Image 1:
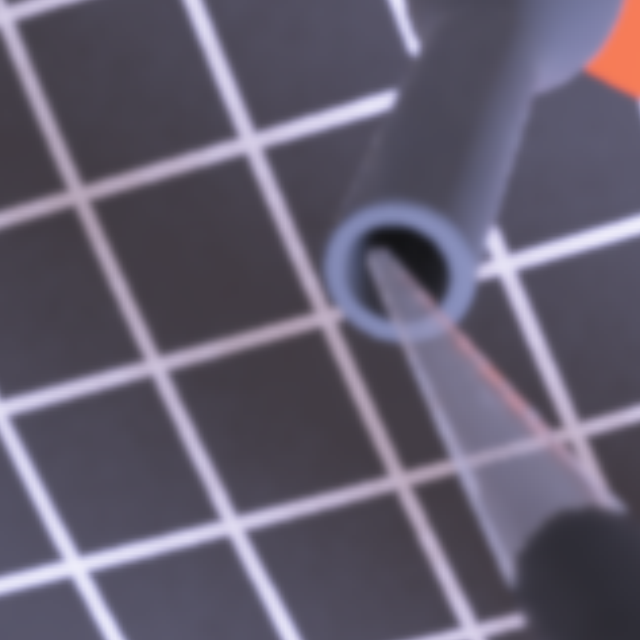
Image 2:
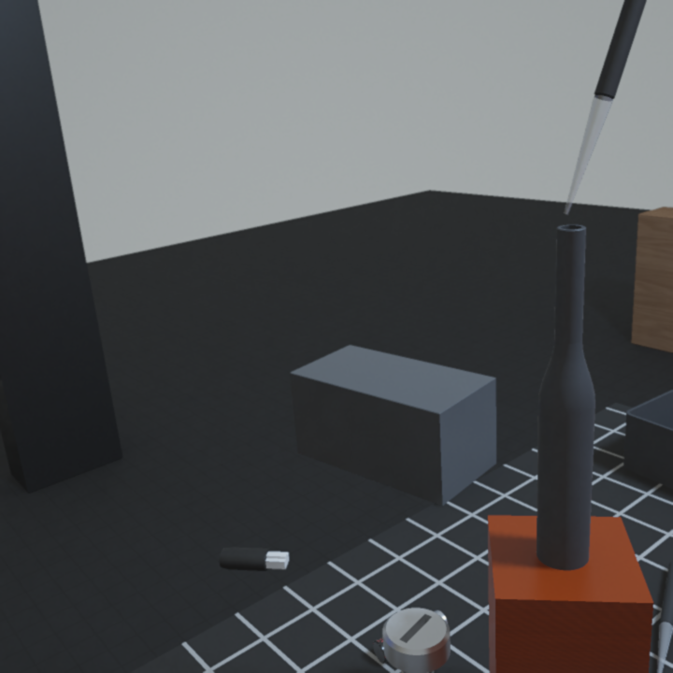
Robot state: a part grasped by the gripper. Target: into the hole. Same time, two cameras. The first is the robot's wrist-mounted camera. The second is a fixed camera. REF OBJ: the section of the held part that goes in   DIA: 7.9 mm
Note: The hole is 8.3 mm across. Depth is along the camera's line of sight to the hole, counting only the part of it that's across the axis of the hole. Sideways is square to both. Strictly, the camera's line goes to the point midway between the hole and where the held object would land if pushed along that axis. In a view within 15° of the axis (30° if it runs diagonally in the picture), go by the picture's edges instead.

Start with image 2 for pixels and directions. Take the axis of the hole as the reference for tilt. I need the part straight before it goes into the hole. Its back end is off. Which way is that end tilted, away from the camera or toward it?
Away from the camera.
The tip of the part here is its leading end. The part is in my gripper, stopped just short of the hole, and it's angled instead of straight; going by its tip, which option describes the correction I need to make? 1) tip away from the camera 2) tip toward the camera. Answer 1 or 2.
1
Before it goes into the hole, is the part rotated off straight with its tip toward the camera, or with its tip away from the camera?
It's rotated with its tip toward the camera.
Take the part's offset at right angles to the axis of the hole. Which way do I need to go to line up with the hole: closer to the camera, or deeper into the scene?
Closer to the camera.
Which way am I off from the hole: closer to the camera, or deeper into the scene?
Deeper into the scene.
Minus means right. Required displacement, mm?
-2.3 mm
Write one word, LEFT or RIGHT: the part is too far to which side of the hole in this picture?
LEFT
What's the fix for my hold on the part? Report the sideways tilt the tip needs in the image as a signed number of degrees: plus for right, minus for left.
16°
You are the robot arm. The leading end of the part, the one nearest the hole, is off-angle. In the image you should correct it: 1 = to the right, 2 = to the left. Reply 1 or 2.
1
